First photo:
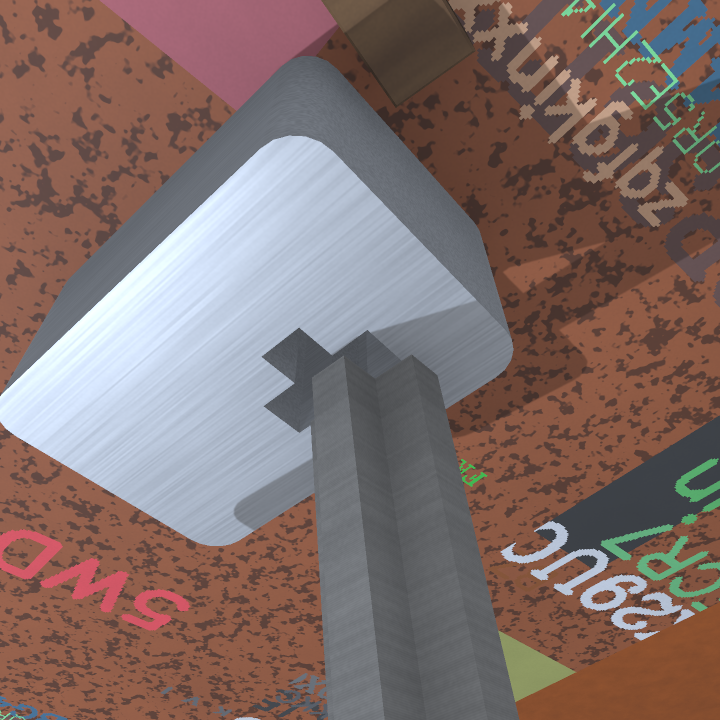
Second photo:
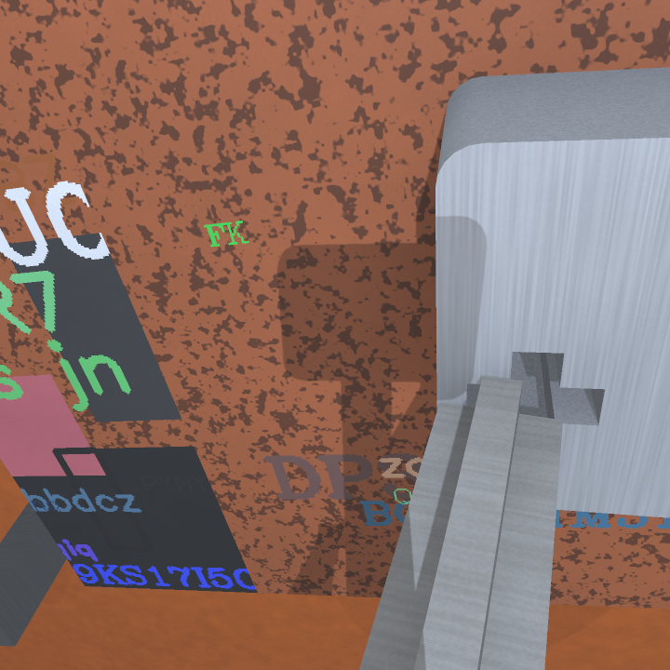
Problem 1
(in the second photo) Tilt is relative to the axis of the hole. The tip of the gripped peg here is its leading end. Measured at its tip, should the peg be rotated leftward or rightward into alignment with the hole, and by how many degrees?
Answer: Leftward, 8°
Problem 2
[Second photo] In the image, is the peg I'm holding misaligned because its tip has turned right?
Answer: Yes
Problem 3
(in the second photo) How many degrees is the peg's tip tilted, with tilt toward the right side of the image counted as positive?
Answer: 8°
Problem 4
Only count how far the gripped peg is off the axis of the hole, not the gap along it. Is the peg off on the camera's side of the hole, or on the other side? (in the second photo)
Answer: the other side
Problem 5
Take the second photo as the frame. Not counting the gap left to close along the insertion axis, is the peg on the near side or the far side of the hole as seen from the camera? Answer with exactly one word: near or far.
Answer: far
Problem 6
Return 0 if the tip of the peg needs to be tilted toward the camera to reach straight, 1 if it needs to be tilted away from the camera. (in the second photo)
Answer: 0
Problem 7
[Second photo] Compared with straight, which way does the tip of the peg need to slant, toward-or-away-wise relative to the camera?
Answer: Toward the camera
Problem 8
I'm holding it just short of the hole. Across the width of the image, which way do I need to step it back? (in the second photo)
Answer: To the right.
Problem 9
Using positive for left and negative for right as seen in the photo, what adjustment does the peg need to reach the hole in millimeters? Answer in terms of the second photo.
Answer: -8.5 mm
